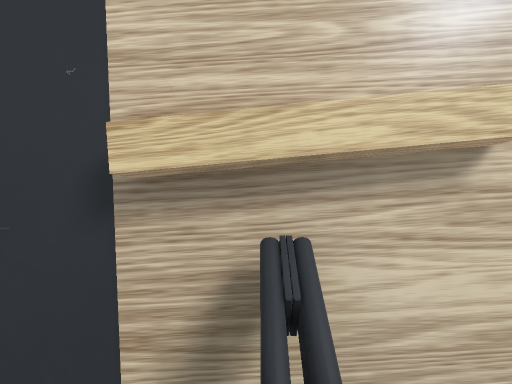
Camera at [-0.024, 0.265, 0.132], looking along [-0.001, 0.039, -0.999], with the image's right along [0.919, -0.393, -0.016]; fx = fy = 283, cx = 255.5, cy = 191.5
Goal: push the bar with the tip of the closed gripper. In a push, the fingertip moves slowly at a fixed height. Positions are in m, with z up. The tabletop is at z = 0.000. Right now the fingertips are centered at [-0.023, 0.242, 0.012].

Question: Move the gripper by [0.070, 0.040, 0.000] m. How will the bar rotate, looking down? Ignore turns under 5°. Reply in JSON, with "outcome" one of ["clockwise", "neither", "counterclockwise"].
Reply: {"outcome": "counterclockwise"}

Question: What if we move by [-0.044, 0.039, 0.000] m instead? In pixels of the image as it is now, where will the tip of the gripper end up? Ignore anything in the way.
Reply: [153, 207]

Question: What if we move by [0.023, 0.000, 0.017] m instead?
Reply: [348, 236]

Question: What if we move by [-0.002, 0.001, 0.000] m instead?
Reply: [280, 253]

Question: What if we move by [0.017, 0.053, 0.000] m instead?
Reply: [272, 123]

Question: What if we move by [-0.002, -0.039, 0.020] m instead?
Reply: [328, 372]

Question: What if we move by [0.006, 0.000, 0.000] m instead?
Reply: [297, 247]
